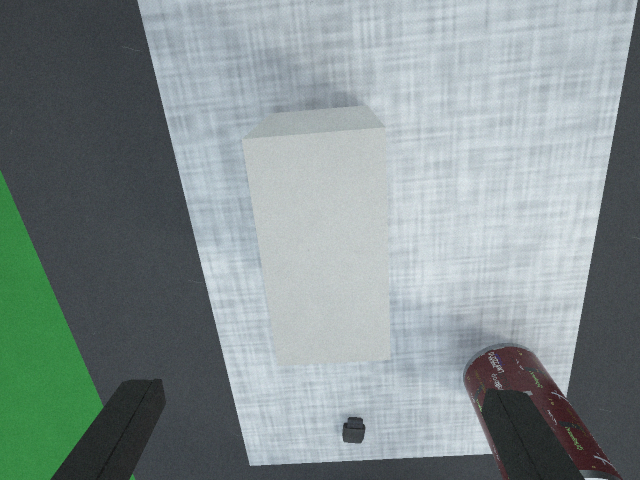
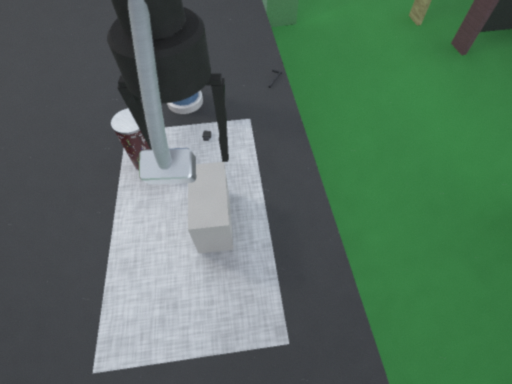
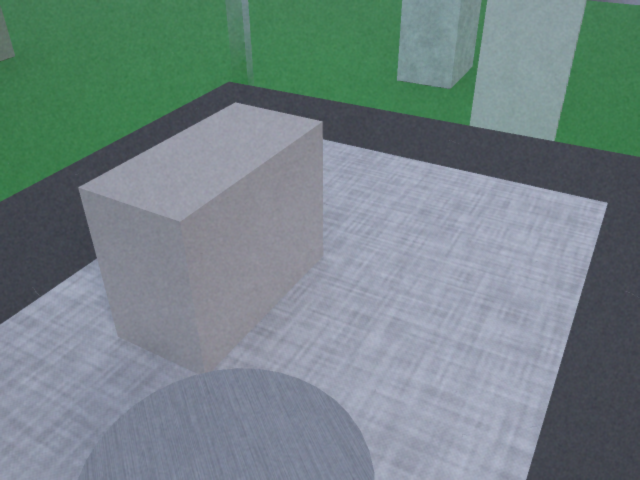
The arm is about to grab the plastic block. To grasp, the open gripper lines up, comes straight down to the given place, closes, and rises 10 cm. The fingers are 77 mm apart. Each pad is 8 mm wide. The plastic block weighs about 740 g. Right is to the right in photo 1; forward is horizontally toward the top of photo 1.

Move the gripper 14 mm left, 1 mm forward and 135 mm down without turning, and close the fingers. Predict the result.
A finger hits the plastic block on the way in.

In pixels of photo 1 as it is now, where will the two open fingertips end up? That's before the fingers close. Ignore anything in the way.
(231, 205) and (372, 208)

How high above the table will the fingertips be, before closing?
74 mm

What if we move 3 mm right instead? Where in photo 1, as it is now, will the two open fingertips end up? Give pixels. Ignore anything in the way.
(177, 390) and (496, 399)

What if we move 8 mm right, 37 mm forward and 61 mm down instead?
(236, 176) and (461, 181)

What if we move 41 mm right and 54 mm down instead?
(333, 282) and (548, 288)
